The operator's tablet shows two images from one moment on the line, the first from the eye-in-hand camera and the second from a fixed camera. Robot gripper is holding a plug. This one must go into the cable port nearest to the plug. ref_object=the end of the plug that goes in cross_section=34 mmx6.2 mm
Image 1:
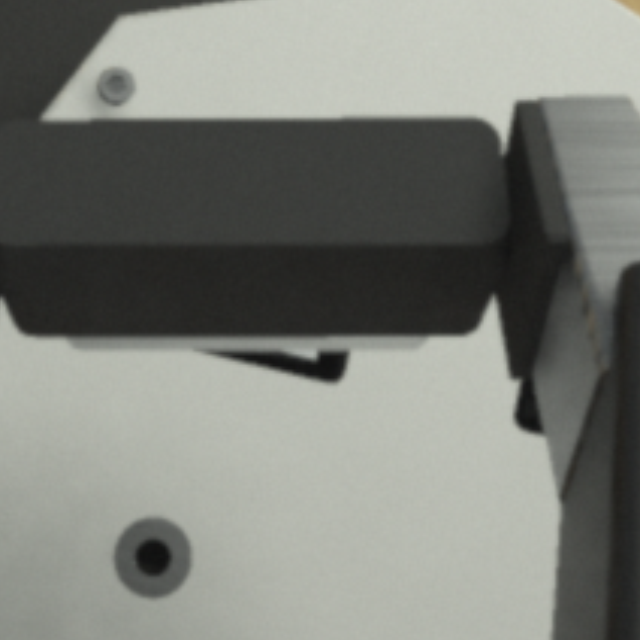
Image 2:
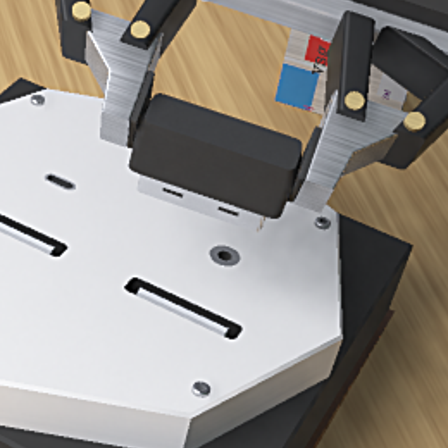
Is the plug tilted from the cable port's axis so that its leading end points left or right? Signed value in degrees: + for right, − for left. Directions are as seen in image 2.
-3
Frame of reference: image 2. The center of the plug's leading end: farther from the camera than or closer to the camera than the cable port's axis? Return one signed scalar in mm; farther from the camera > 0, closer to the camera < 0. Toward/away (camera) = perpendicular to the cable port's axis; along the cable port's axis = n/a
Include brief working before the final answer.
Leading end at [200, 203], cable port at [183, 307]
Gap along the axis ≈ 33.7 mm
Pushed straight in, it lands at [177, 299]
Its miss has a component of 7.0 px farther from the camera
Scale that way ≈ 2.39 px/mm
Offset = 7.0 / 2.39 = 2.9 mm
Answer: 2.9
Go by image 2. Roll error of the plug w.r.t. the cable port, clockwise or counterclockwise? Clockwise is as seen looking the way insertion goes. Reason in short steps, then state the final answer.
Across its leading end, its midline runs from [138, 182] to [262, 225]
Matched to the cable port, that would run from [144, 172] to [257, 235]
So it's rolled about 13° counterclockwise
Answer: Counterclockwise
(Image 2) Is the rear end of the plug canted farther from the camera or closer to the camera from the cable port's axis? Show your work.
If it were straight, the plug would be seen about 53° from end-on
It's seen about 39° from end-on
Its rear end leans 53 - 39 = 14° closer to the camera, so its leading end points farther from the camera
Answer: Closer
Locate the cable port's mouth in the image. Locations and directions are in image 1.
[208, 324]
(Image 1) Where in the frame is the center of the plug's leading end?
[245, 319]
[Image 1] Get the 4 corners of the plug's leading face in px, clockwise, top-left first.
[68, 288], [424, 287], [429, 350], [64, 350]
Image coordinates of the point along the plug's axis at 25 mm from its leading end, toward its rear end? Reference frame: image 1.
[245, 205]
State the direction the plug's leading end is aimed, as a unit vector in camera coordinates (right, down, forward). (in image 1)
[0.03, 0.44, 0.90]
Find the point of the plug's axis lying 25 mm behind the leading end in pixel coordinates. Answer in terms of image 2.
[220, 142]
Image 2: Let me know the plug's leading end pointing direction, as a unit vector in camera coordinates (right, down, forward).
[-0.12, 0.52, 0.85]
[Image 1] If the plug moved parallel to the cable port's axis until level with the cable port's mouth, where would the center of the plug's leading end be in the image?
[226, 347]
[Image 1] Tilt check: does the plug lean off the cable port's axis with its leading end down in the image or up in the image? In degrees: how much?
Down, 14°
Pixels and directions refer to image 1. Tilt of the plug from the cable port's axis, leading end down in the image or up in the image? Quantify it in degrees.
Down, 14°
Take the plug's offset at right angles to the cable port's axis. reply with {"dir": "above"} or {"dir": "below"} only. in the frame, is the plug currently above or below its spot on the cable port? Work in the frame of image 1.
{"dir": "below"}
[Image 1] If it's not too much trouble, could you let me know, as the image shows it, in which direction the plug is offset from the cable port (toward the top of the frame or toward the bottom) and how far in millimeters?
Toward the bottom of the frame, 2.8 mm
